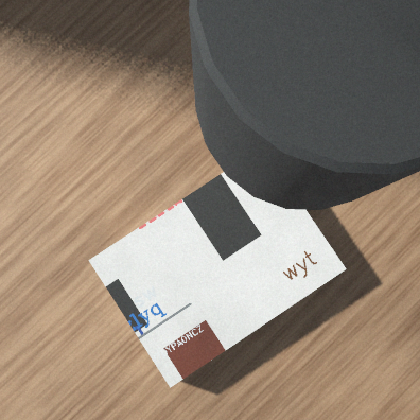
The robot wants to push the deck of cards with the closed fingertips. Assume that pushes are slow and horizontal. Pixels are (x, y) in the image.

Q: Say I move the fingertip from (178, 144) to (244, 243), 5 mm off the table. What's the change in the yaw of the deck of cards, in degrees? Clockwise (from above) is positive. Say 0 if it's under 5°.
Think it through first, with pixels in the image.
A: In the image, it goes mostly down.
The center of mass is at (217, 264).
The push's line passes right of the center of mass.
Pushing down, right of the center of mass, turns it clockwise.
Answer: 25
